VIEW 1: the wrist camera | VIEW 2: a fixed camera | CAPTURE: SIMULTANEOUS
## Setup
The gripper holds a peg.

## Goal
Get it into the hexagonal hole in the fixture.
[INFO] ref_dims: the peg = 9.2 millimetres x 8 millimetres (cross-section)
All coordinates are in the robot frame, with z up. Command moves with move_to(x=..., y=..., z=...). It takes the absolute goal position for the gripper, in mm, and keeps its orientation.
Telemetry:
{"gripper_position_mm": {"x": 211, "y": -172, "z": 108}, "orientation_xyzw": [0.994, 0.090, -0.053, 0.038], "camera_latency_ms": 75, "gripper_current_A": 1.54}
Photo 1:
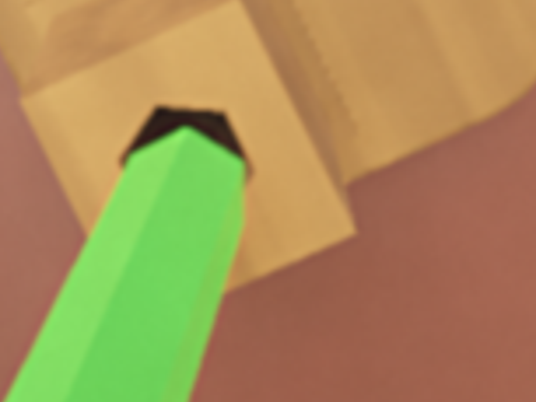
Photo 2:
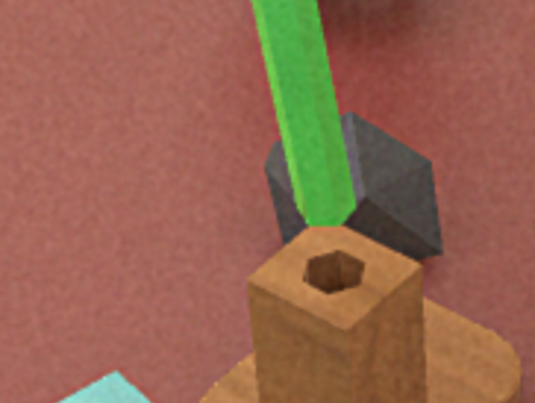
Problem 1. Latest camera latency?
75 ms
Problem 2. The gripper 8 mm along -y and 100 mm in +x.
move_to(x=311, y=-180, z=108)
